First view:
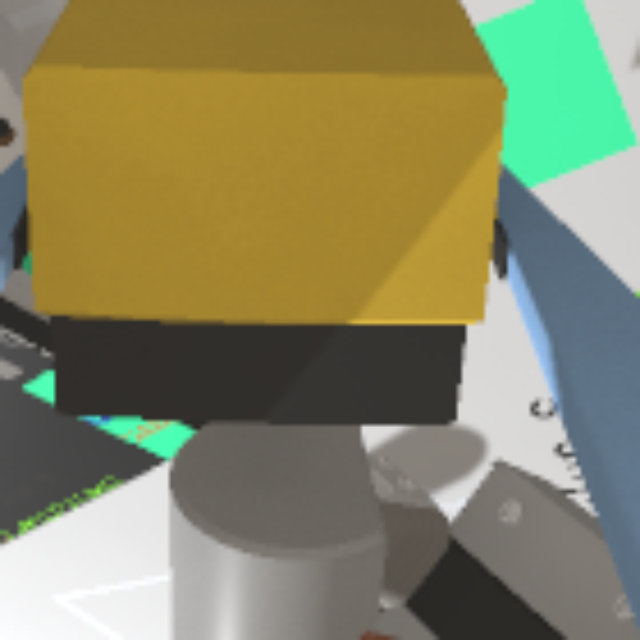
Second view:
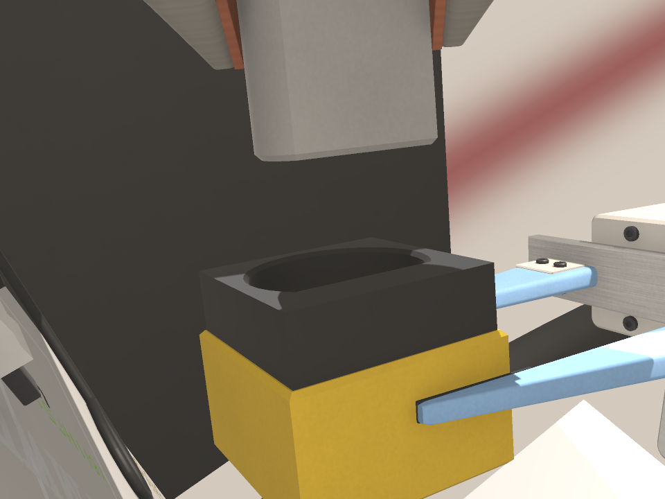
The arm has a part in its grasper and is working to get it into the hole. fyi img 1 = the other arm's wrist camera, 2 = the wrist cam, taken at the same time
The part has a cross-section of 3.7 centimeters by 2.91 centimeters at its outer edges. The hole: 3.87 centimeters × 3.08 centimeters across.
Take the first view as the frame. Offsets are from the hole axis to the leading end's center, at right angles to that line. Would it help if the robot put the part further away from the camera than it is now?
Yes
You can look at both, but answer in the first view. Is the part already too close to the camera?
Yes
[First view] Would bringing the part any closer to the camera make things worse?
Yes
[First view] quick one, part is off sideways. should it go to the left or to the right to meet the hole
to the left
